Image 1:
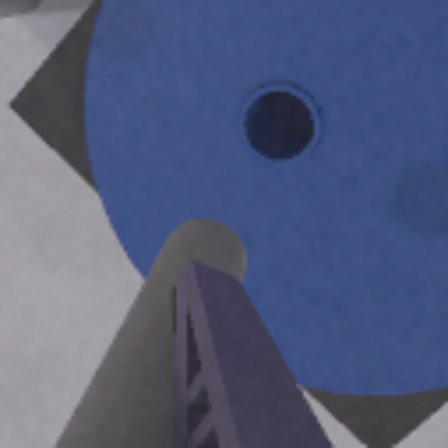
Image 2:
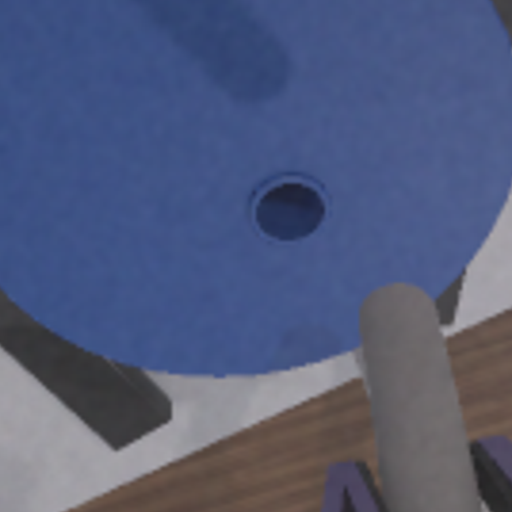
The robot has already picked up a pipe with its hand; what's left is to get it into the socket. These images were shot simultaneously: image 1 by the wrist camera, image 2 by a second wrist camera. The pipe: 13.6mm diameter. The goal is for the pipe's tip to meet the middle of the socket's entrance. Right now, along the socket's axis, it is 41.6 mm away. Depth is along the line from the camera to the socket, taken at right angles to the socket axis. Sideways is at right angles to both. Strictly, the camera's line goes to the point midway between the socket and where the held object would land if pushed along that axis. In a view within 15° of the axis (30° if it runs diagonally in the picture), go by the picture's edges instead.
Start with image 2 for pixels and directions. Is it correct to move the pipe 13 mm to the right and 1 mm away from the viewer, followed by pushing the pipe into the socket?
No. That move goes the wrong way. Swing the pipe's tail end 4° to the right and 7° away from the viewer, pivoting on its tip. Move the pipe 13 mm to the left and 1 mm away from the viewer. Then slide it straight in.
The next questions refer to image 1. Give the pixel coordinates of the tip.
(204, 258)
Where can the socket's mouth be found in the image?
(278, 125)
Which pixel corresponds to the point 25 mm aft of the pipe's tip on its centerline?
(182, 314)
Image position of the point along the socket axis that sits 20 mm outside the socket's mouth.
(256, 150)
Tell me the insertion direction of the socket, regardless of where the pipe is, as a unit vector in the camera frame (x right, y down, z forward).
[0.34, -0.14, 0.93]
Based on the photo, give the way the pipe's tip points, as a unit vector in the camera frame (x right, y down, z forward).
[0.20, -0.12, 0.97]
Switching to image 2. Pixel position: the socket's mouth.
(290, 212)
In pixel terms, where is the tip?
(397, 317)
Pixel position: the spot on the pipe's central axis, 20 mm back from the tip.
(410, 385)
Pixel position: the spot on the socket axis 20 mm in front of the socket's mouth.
(305, 270)
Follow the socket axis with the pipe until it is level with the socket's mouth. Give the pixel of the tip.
(353, 188)
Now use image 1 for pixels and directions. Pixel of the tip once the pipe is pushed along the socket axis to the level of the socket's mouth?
(259, 189)
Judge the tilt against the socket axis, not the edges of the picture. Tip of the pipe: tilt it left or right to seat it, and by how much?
Right by 8°
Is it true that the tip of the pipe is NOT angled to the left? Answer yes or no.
no
